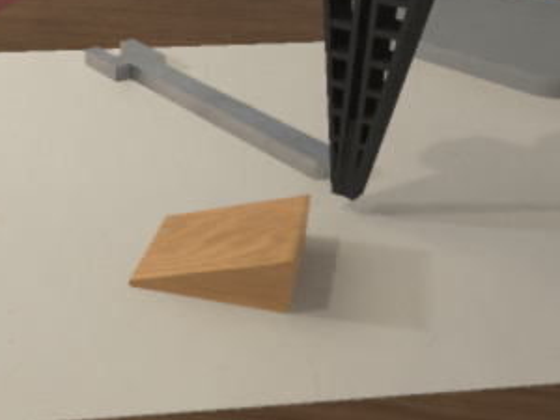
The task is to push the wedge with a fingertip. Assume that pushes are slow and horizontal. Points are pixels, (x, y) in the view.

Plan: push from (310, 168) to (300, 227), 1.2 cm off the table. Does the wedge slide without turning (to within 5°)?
No.
